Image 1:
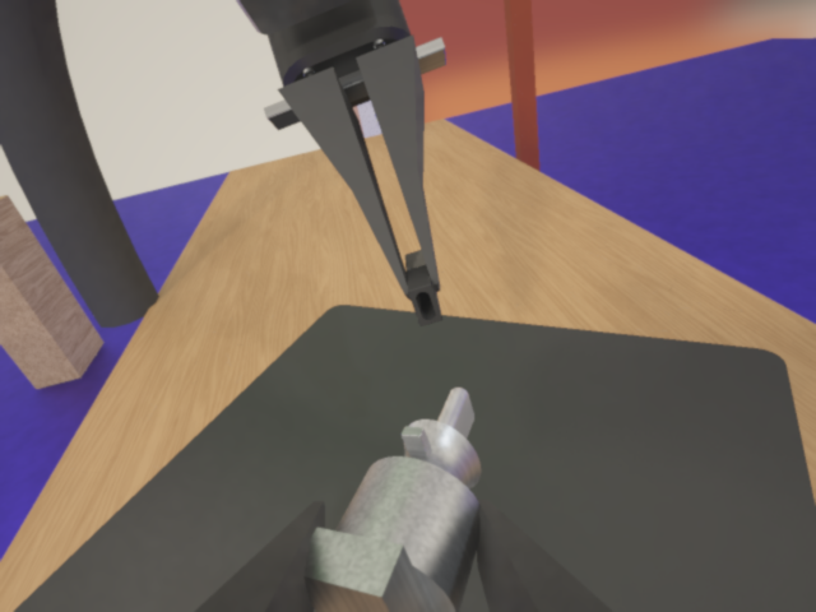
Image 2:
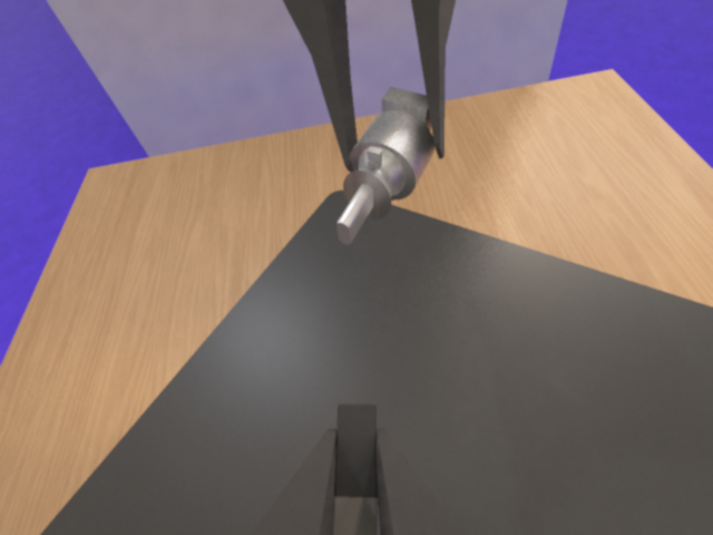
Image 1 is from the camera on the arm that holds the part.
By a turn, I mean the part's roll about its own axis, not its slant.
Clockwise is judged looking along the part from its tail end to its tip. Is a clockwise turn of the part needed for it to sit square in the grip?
yes
